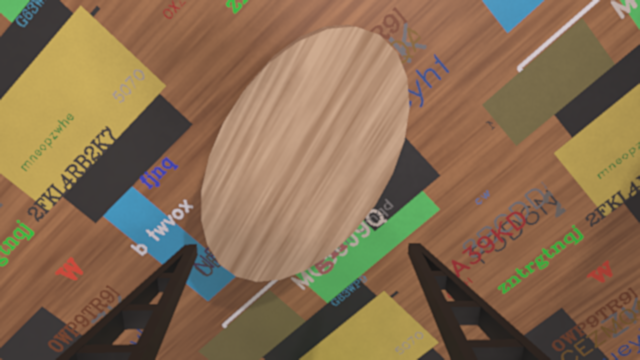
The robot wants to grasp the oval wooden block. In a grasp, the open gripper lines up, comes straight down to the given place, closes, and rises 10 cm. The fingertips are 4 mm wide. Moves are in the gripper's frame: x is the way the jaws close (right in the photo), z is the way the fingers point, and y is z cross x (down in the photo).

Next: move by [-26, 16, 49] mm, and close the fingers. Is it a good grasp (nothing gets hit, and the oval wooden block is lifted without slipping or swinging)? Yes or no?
No

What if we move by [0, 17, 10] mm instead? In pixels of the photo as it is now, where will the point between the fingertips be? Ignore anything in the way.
[303, 276]

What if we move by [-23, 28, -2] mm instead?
[236, 323]

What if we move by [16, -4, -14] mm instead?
[357, 257]
